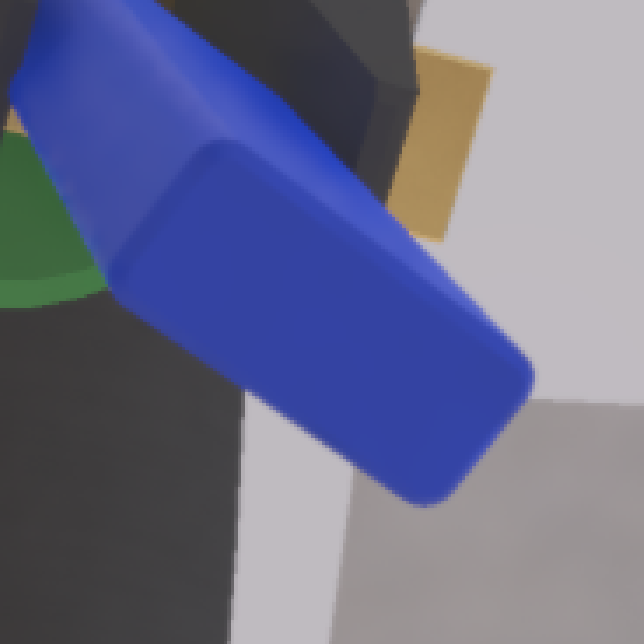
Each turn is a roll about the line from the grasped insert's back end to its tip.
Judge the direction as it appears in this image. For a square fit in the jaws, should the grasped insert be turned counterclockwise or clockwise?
Counterclockwise
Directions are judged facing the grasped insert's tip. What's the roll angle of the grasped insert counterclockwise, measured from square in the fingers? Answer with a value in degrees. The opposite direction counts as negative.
-20.7
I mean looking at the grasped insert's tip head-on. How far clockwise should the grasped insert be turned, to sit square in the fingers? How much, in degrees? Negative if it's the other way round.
-20.7
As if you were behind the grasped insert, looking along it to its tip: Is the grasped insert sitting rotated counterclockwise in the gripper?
Yes
